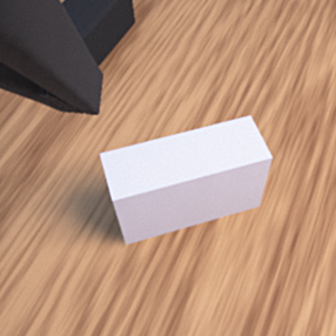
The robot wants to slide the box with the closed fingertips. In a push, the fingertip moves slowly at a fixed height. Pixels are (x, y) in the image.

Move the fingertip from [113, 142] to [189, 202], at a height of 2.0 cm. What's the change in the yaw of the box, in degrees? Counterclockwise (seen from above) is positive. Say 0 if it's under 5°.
66
